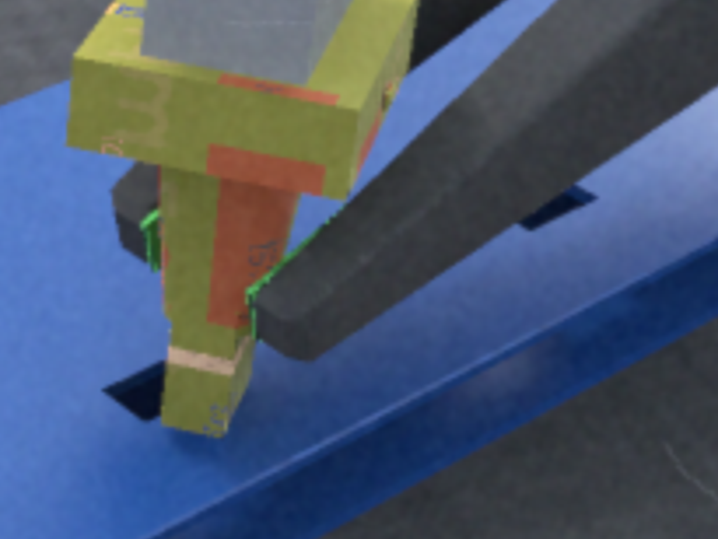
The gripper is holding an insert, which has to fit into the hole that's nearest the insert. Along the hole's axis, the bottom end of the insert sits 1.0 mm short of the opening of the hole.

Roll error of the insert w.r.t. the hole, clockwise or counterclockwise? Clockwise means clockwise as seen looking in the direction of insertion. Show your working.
Across its tip, its midline runs from [176, 397] to [235, 410]
Matched to the hole, that would run from [184, 390] to [227, 417]
So it's rolled about 31° counterclockwise
Answer: counterclockwise

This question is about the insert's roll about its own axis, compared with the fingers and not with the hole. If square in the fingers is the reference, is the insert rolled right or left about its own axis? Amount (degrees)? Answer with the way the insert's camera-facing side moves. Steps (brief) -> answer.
Across its tip, its midline runs from [176, 397] to [235, 410]
Square in the fingers, that would run from [183, 391] to [227, 416]
So it's rolled about 29° right
Answer: right, 29°

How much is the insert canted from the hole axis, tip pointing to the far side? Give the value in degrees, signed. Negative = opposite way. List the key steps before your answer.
Tip at [205, 404]
30 mm back along its center line: [236, 155]
If it were straight, that would be at [237, 170]
The difference has a component of 15.3 px to the far side
At about 5.2 px/mm, that's 15.3 / 5.2 = 2.9 mm
Its upper end leans asin(2.9 / 30) = 6° that way, so its tip points to the near side
Answer: -6

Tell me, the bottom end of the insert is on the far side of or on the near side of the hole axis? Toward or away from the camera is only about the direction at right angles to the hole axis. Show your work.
Tip at [205, 404], hole at [166, 385]
Gap along the axis ≈ 1.0 mm
Pushed straight in, it lands at [204, 411]
Its miss has a component of 21.1 px to the near side
Scale that way ≈ 5.52 px/mm
Offset = 21.1 / 5.52 = 3.8 mm
Answer: near side

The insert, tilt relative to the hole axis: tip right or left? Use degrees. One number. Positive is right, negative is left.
+1

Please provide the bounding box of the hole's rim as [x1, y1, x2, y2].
[100, 348, 231, 423]

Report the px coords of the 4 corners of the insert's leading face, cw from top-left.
[190, 370], [248, 383], [221, 438], [162, 424]

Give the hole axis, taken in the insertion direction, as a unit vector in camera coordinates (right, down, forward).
[-0.04, 0.80, 0.60]

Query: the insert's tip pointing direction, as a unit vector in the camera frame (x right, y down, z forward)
[-0.05, 0.85, 0.52]

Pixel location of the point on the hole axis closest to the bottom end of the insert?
[167, 377]
